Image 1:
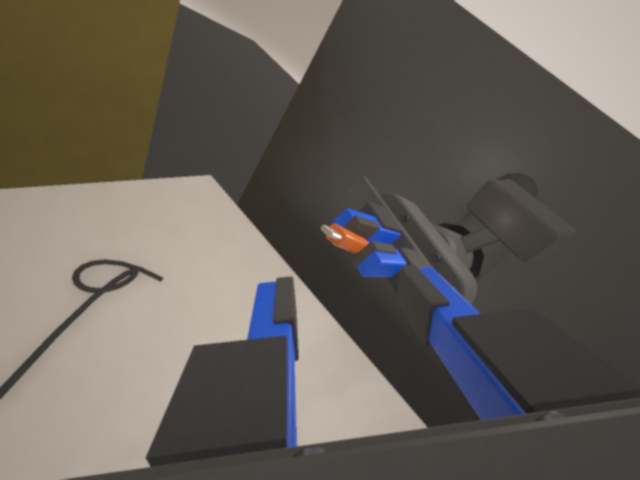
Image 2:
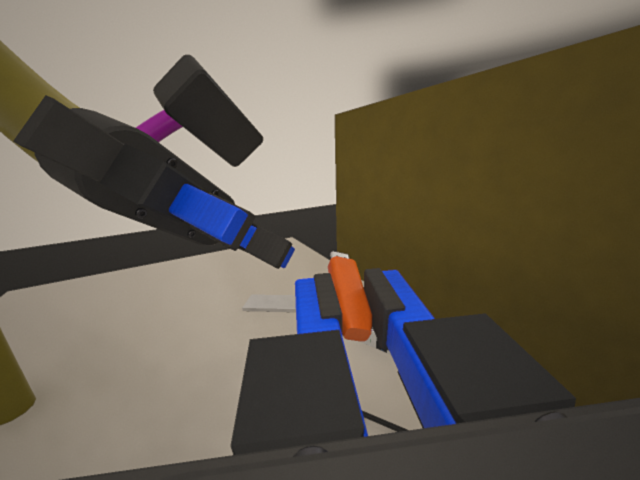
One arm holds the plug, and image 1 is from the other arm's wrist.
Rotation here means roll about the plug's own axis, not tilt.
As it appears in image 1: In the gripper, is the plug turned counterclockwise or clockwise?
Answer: Counterclockwise
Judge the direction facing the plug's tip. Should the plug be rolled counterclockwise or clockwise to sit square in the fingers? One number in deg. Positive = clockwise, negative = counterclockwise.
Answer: +18.6
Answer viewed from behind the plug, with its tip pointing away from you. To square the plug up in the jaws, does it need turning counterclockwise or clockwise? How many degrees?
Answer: Counterclockwise, 18.6 degrees
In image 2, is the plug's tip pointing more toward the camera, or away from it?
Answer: Away
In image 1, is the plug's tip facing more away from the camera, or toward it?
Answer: Toward
